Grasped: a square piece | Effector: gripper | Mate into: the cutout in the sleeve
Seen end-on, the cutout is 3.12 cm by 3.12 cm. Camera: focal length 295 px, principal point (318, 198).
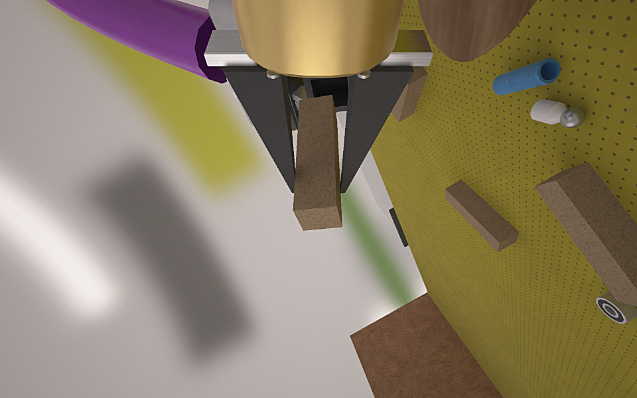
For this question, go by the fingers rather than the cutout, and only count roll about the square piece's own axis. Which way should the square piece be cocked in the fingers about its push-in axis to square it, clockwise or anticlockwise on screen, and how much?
clockwise, 11°
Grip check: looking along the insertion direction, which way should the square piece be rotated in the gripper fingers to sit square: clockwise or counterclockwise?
Clockwise
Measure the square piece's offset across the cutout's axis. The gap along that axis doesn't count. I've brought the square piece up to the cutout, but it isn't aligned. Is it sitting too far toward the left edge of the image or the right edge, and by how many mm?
The left edge, 10.6 mm
